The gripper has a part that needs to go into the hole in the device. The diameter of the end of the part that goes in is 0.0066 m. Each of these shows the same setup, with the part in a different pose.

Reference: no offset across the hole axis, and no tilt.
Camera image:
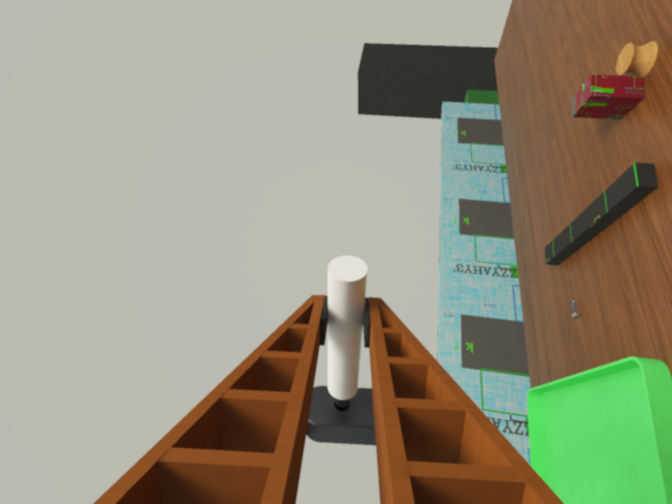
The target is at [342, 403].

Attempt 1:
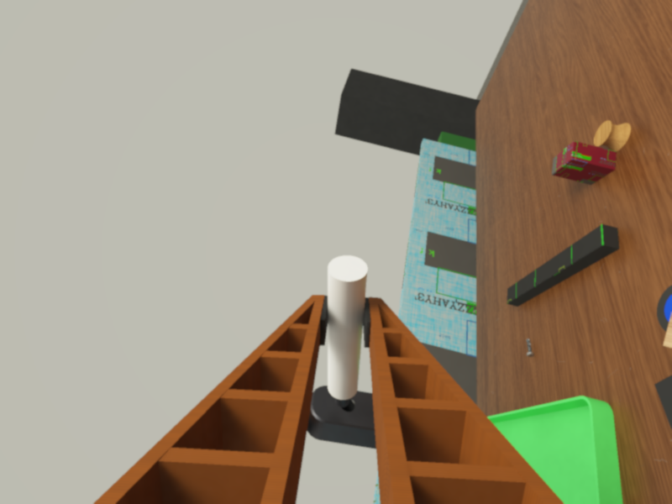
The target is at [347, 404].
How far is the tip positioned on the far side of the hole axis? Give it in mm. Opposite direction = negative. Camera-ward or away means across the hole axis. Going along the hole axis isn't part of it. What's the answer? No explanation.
-6
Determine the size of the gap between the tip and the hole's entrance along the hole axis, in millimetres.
9 mm

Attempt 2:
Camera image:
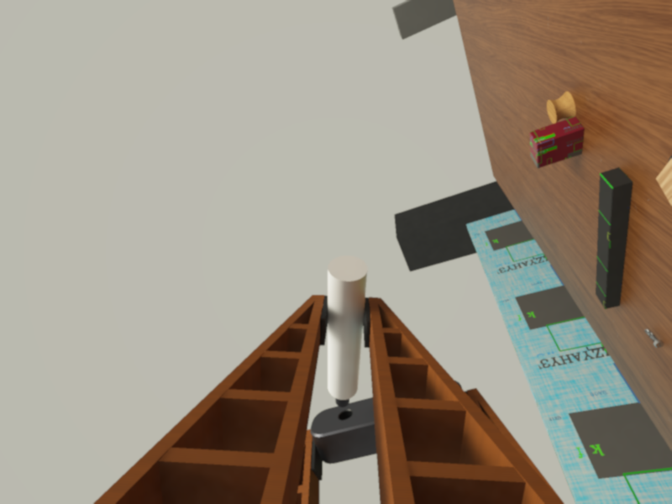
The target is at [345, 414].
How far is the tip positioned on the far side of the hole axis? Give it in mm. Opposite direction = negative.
-6
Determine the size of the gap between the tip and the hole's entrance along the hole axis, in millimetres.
11 mm

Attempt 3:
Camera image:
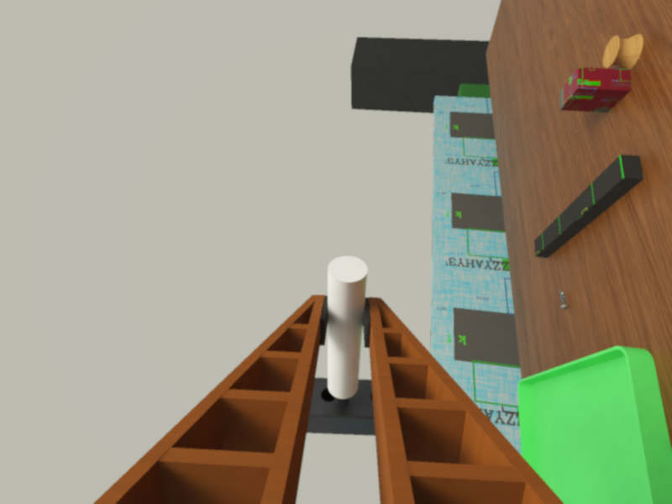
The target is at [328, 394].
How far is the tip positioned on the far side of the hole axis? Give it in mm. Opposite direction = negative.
-3
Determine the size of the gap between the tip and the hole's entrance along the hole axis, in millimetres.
1 mm

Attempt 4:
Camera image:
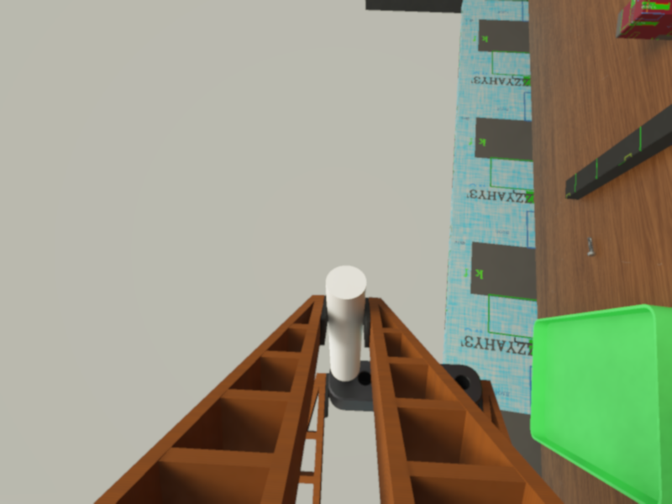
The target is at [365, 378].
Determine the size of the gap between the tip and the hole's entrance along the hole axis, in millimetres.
1 mm

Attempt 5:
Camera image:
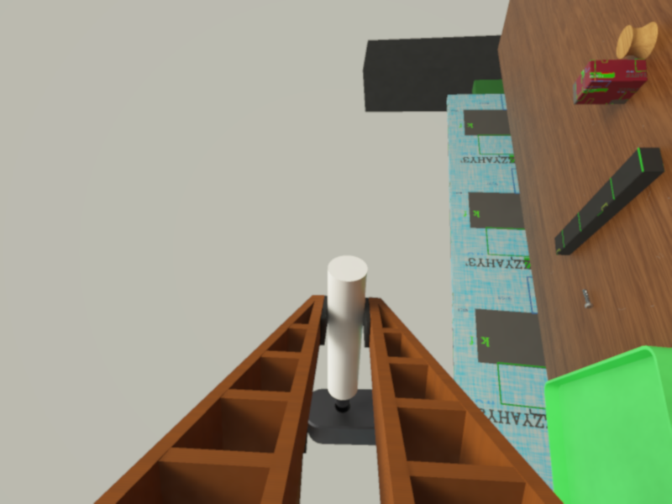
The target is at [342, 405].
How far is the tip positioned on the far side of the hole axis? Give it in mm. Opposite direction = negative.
-1
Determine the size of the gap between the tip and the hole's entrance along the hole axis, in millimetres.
6 mm

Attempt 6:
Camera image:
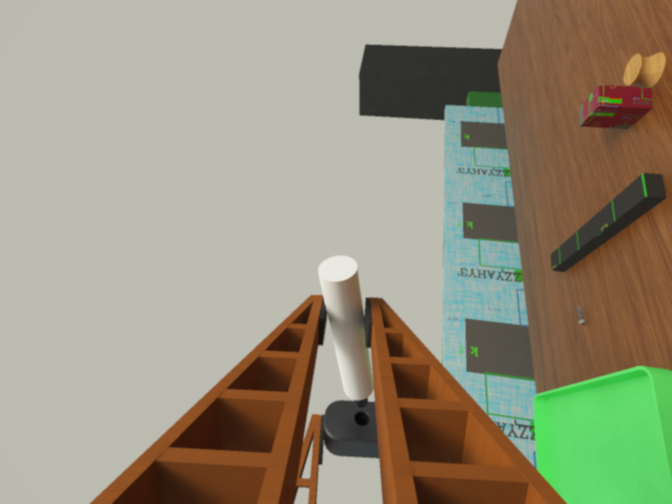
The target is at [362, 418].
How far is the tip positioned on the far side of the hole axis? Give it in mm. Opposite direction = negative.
2
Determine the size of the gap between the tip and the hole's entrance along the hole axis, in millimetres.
11 mm

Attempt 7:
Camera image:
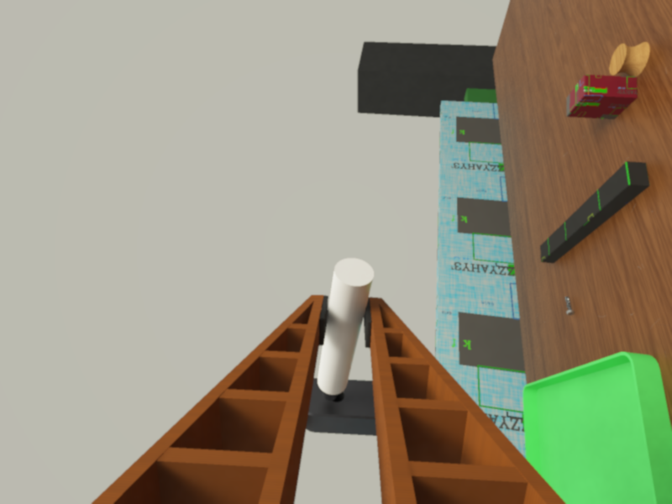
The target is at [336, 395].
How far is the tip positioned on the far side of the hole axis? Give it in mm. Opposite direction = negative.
-3
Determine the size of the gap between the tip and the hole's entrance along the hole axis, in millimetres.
5 mm
